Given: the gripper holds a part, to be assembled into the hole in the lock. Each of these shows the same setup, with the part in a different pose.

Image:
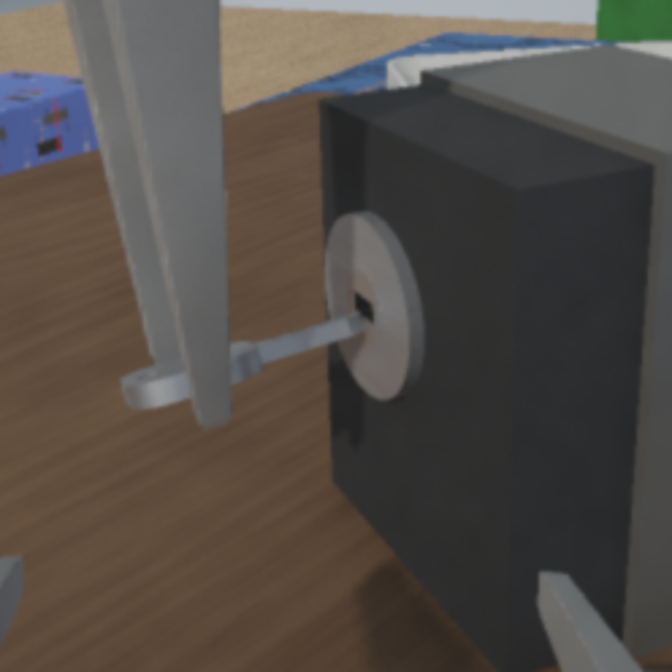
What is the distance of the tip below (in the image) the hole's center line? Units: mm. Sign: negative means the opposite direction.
2.1
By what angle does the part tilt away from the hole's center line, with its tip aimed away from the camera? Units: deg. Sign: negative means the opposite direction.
-7
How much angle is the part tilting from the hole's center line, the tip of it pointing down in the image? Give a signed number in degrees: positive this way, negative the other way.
-5
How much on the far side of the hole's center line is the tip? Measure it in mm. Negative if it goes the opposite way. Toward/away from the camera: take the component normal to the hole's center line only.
1.5
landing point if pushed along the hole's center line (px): (363, 320)
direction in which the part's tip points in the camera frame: [0.94, -0.27, 0.21]
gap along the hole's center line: 0.4 mm

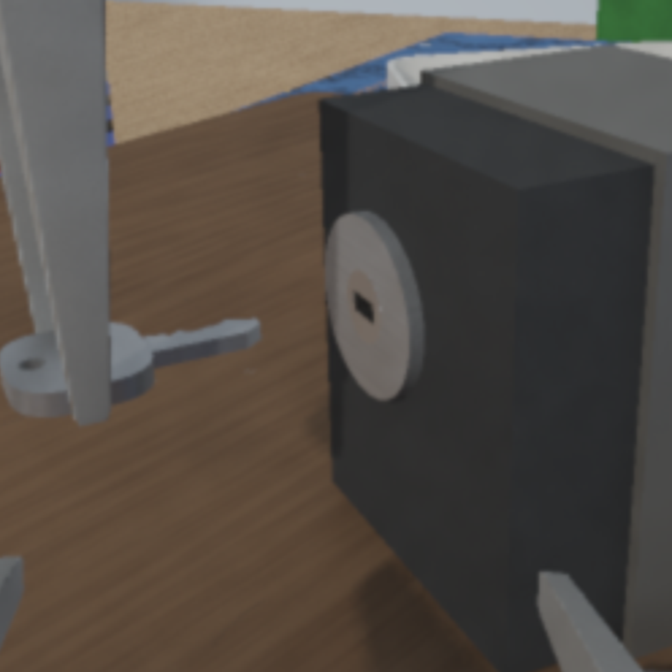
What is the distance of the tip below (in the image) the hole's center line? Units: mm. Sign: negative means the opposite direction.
0.0
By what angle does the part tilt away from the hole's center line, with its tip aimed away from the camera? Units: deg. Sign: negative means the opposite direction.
0
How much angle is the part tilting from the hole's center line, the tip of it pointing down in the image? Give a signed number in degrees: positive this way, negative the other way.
0
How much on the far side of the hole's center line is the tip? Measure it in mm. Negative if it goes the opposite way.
0.0
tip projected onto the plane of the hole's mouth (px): (363, 306)
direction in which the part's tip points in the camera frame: [0.93, -0.17, 0.32]
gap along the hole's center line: 18.3 mm

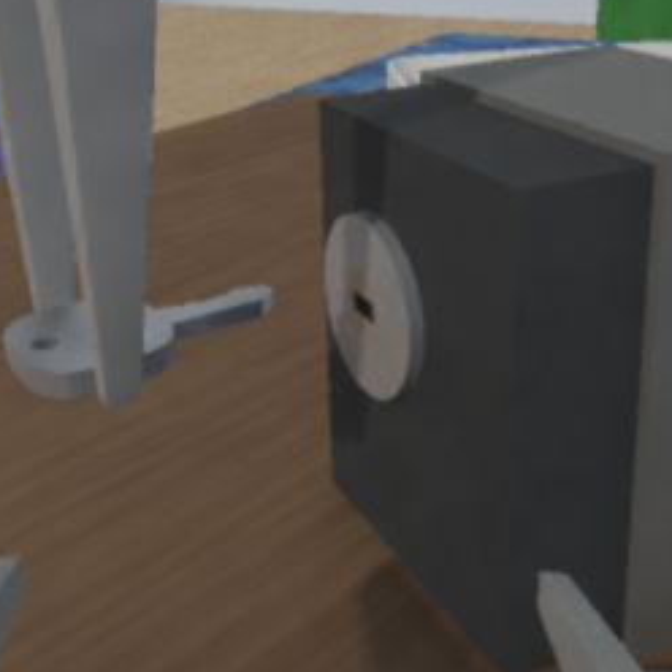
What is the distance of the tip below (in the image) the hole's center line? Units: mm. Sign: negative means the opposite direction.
-4.6
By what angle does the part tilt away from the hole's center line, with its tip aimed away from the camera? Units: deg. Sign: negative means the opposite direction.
7
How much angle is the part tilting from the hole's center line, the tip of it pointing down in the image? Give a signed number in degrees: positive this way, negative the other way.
-3
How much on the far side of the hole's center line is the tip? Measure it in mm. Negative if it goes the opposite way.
-6.7
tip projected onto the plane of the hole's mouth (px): (374, 274)
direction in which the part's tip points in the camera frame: [0.87, -0.21, 0.44]
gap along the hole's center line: 17.7 mm

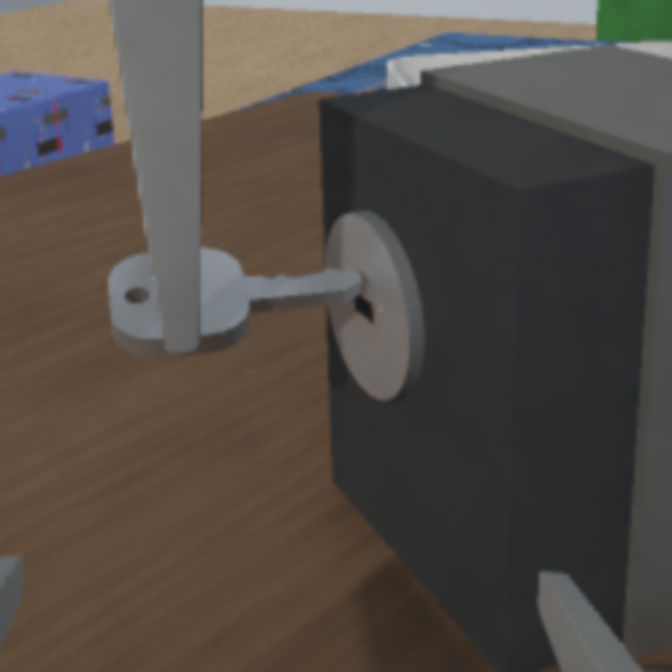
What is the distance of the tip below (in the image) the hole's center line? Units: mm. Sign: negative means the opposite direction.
-4.0
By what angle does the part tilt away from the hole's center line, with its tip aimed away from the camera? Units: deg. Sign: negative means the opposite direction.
-11
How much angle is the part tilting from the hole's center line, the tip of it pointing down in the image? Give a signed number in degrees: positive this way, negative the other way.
6
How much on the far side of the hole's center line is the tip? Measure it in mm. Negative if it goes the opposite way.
-2.1
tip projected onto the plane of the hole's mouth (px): (363, 281)
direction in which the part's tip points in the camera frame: [0.99, -0.10, 0.12]
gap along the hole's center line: 0.8 mm

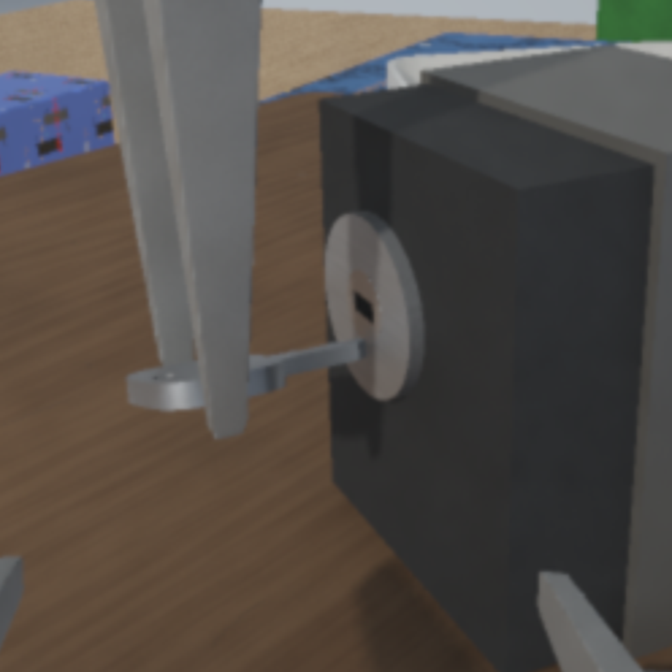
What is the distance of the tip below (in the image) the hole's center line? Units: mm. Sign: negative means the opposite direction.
6.3
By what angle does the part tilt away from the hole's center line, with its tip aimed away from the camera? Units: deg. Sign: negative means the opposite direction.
10
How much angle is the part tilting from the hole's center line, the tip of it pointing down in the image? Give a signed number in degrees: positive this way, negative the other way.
1
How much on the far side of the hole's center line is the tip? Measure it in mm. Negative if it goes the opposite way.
3.2
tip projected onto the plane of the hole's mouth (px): (364, 346)
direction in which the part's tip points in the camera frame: [0.87, -0.13, 0.48]
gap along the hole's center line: 0.4 mm
